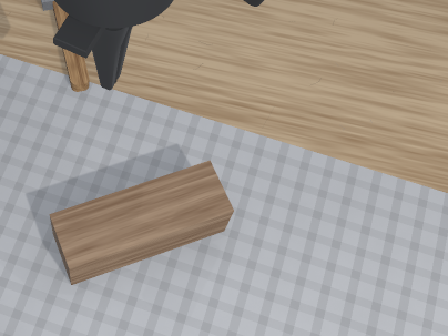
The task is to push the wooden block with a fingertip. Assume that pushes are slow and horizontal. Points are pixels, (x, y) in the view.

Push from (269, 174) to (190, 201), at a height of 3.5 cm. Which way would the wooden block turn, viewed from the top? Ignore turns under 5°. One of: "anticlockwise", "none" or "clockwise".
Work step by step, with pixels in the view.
In the view, it goes mostly left.
The center of mass is at (140, 223). Projected to the push's height, it's at (141, 218).
The push's line passes through the center of mass.
Pushing left, through the center of mass, slides it with almost no turn.
Answer: none
